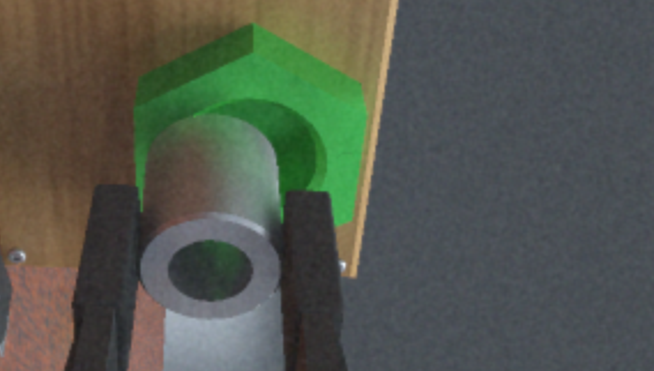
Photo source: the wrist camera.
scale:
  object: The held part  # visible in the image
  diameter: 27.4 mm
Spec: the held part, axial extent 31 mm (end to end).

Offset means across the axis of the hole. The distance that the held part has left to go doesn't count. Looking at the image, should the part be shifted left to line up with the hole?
No
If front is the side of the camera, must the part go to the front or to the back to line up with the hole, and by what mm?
To the back, 1.7 mm.
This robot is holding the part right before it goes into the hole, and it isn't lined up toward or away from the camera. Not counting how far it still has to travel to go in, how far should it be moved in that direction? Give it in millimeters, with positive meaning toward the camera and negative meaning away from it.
-1.7 mm
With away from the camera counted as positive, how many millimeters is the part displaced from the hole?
-1.7 mm
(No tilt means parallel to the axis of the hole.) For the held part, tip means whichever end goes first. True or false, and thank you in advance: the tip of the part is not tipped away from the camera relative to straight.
True
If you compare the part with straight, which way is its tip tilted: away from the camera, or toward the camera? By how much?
Toward the camera, 2 degrees
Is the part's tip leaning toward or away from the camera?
It's leaning toward the camera.
